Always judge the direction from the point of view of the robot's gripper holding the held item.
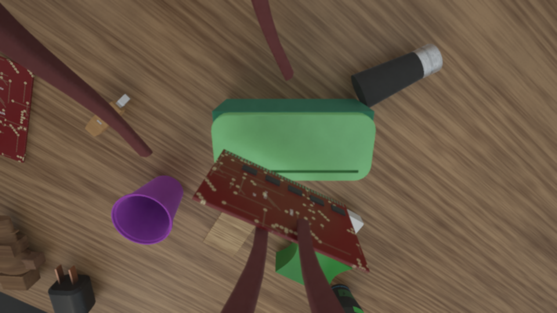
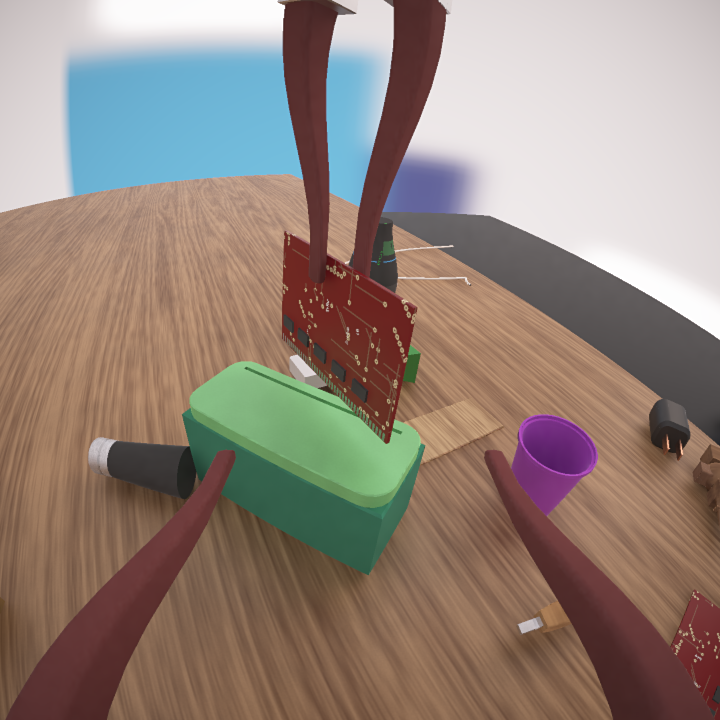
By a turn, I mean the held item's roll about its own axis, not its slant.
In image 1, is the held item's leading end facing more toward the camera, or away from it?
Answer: away
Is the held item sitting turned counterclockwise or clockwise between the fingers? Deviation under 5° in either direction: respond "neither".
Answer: clockwise
